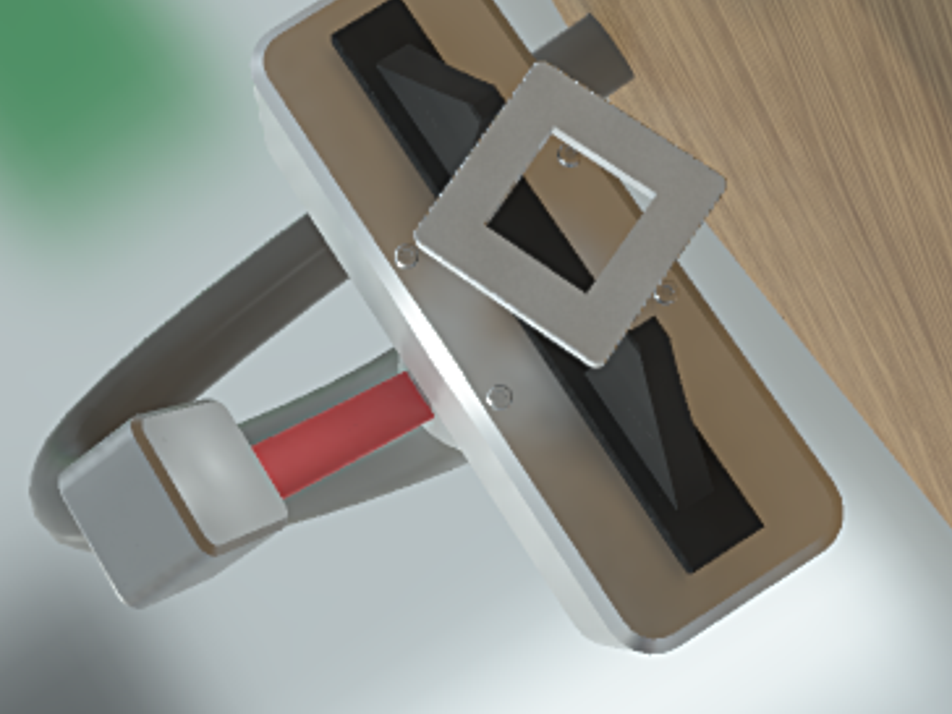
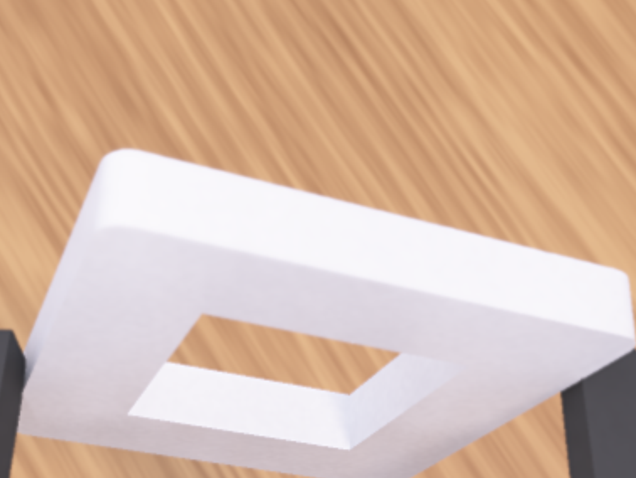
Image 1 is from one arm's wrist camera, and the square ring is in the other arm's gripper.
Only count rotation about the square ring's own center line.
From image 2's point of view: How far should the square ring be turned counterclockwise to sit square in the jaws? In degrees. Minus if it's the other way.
22

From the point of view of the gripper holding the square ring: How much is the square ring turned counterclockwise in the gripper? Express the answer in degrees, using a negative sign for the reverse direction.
-22

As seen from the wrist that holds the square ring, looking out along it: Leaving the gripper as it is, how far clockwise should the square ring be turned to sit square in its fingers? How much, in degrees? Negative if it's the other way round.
-22

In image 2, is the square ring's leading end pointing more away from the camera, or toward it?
away
